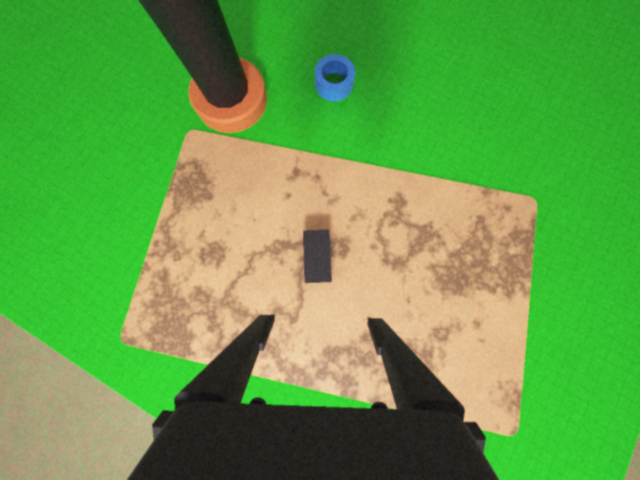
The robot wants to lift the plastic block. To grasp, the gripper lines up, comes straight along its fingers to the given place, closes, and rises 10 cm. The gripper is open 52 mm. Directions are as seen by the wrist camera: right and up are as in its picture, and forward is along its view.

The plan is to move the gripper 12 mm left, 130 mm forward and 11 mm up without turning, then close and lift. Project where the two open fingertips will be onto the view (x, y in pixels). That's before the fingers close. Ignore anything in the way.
[284, 271] and [333, 272]

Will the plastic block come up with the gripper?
Yes

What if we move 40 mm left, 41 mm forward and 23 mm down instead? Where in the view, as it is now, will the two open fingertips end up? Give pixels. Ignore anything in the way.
[229, 332] and [301, 334]

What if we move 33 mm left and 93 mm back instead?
[41, 448] and [288, 458]
